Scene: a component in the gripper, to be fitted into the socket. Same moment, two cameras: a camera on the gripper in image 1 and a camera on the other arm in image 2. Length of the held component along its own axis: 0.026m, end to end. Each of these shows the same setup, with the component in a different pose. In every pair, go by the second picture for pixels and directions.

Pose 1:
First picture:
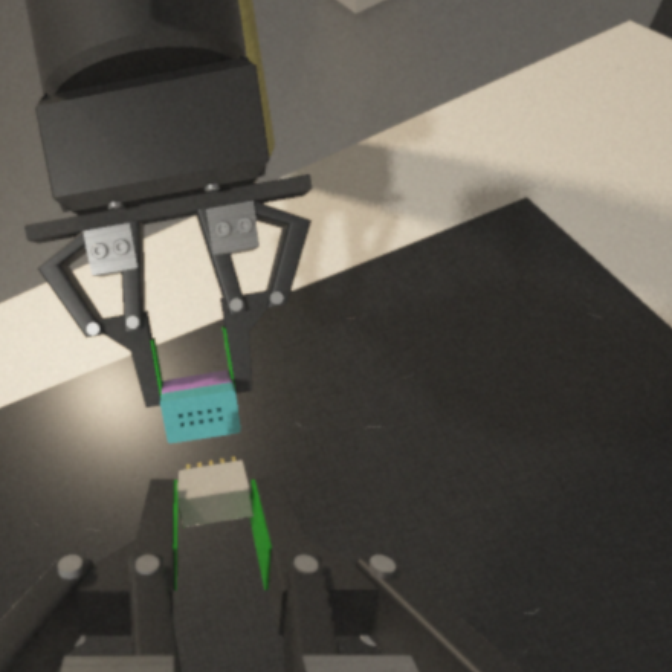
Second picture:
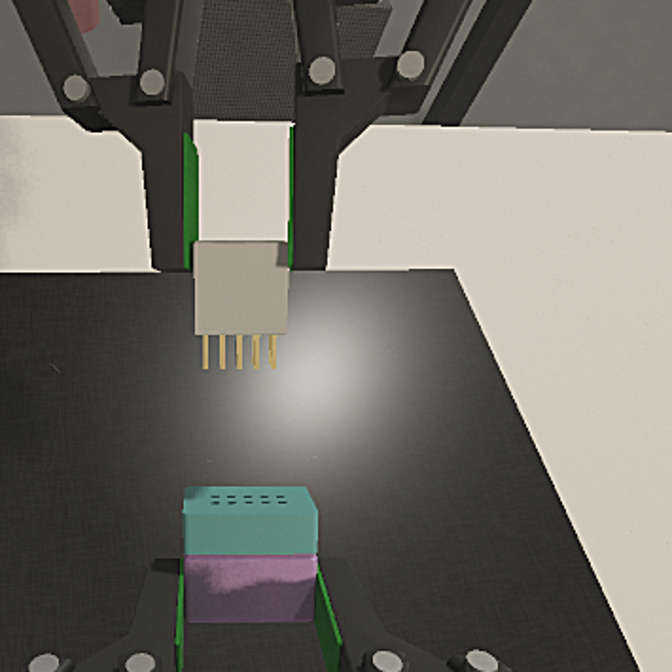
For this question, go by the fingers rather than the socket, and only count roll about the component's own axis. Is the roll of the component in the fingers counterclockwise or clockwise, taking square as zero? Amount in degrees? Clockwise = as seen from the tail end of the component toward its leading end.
counterclockwise, 11 degrees

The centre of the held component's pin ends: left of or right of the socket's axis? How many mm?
left, 2.1 mm

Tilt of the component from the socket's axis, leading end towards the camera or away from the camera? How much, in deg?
away, 7 degrees

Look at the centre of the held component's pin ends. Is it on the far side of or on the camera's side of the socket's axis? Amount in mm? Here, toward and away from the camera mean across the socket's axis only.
far side, 4.5 mm

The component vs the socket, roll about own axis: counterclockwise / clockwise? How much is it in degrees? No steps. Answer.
counterclockwise, 1 degree
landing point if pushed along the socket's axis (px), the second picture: (238, 491)
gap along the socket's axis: 27.7 mm

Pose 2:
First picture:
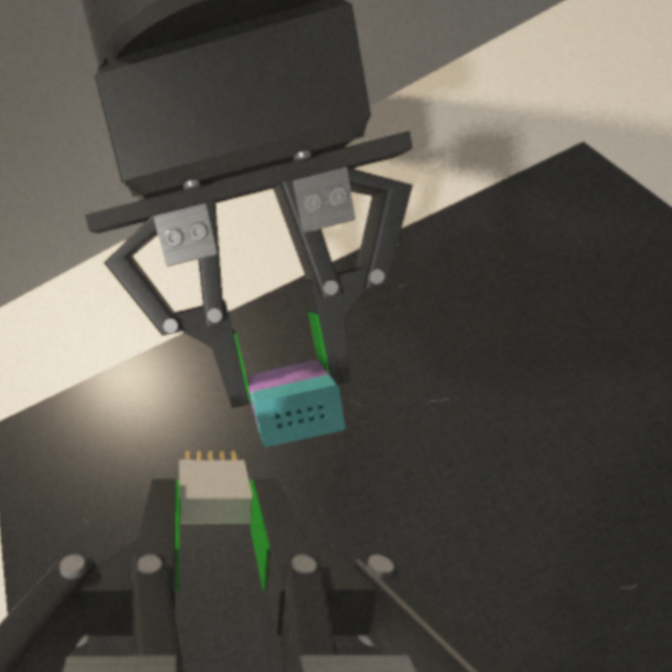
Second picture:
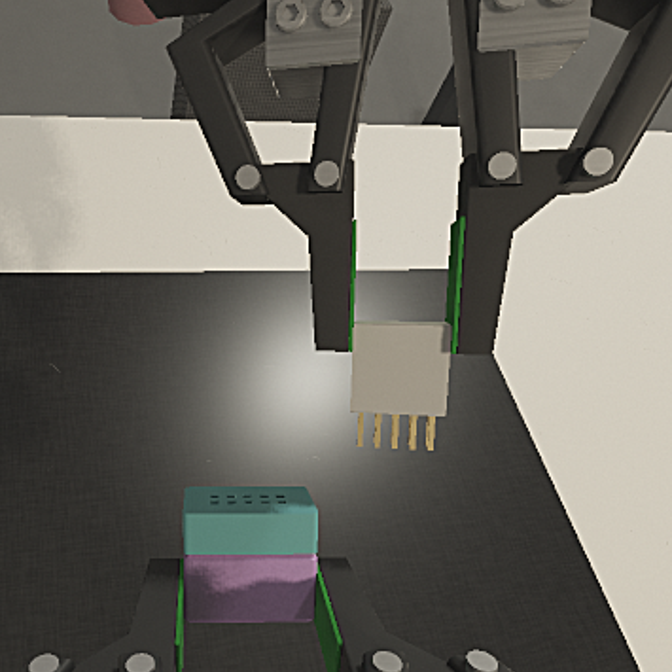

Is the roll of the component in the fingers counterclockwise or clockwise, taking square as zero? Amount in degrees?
0 degrees

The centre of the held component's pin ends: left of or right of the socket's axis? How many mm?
right, 29.9 mm

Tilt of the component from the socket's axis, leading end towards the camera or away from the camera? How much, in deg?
away, 1 degree

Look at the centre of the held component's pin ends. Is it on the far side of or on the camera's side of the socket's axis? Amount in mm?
far side, 7.0 mm

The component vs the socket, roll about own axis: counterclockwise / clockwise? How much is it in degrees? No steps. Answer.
clockwise, 14 degrees
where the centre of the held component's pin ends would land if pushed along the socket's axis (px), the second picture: (391, 496)
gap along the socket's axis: 11.3 mm

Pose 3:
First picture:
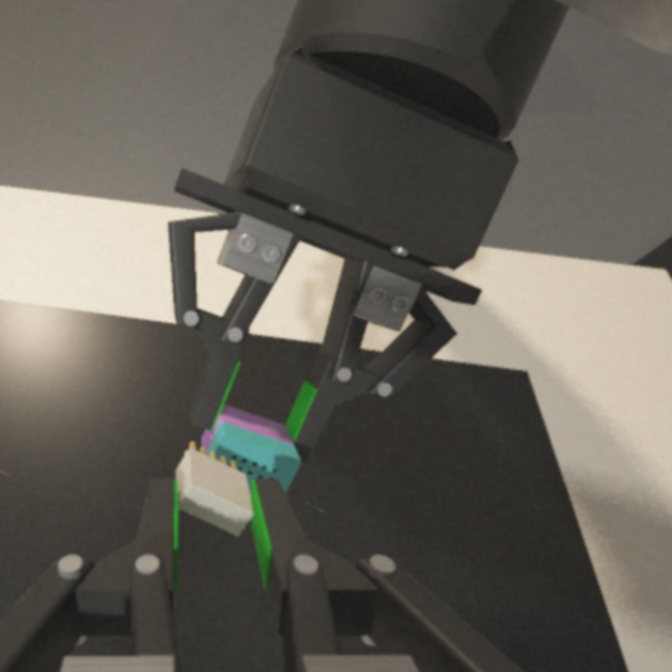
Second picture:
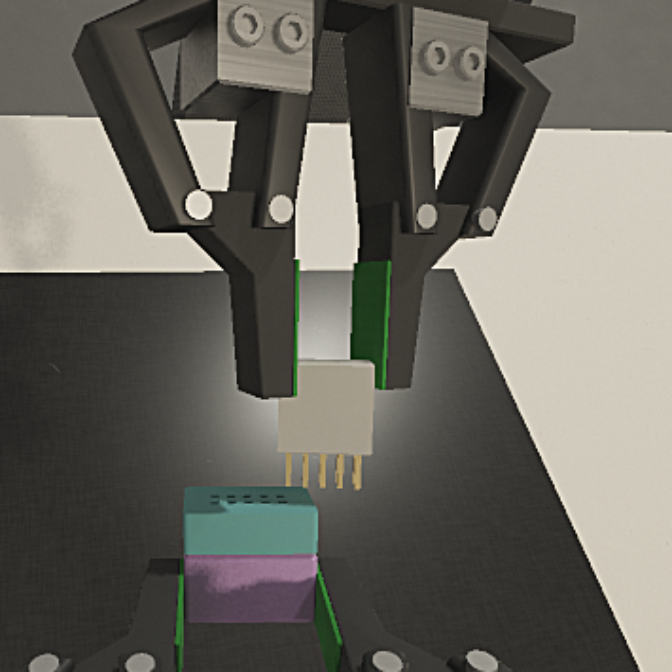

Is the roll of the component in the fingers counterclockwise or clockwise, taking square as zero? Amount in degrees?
clockwise, 29 degrees

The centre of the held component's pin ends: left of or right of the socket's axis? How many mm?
right, 15.4 mm

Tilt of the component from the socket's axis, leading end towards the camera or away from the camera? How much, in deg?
0 degrees

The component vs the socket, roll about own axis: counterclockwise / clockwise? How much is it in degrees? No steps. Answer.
clockwise, 8 degrees
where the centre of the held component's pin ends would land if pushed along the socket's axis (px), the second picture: (321, 500)
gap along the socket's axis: 3.6 mm

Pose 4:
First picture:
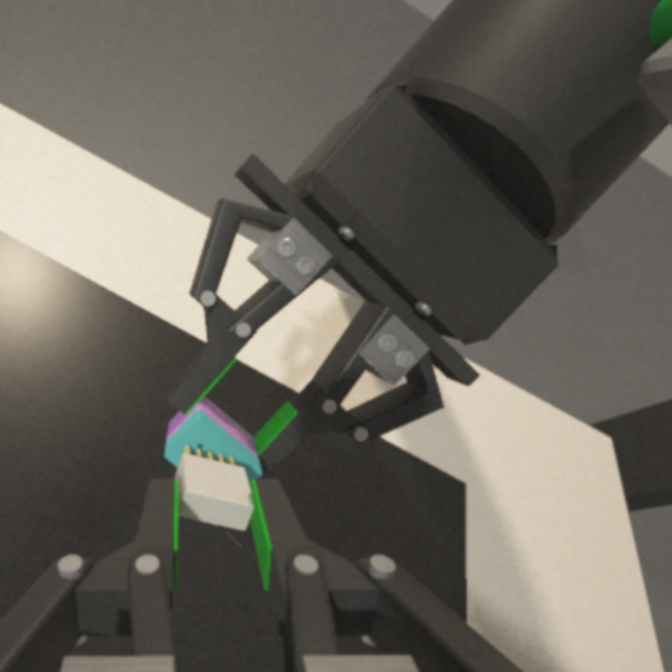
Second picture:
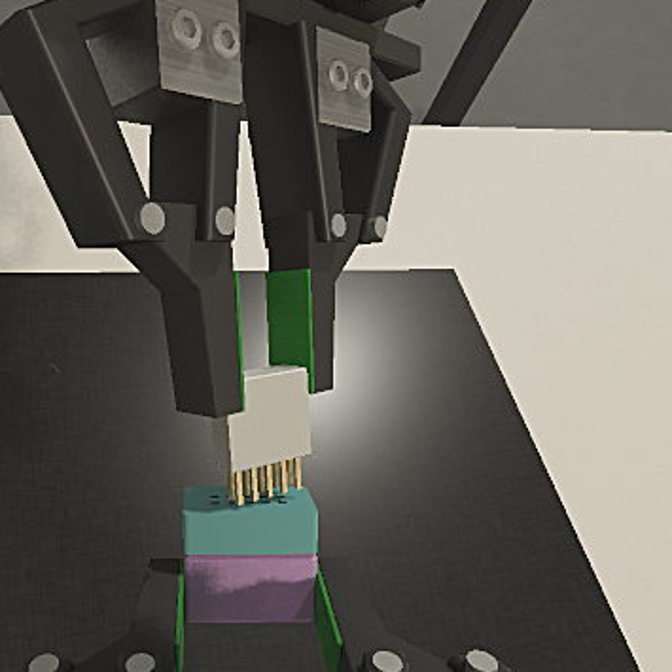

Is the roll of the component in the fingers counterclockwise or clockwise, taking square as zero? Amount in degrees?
clockwise, 16 degrees

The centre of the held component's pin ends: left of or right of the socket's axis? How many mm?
right, 3.6 mm

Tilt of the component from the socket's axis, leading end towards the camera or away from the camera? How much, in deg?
away, 2 degrees

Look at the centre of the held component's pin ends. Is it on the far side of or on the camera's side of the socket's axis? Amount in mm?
camera's side, 0.7 mm

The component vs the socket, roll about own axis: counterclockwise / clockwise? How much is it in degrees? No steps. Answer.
counterclockwise, 25 degrees
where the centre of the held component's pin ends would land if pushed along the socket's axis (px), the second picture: (265, 500)
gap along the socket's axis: 1.6 mm
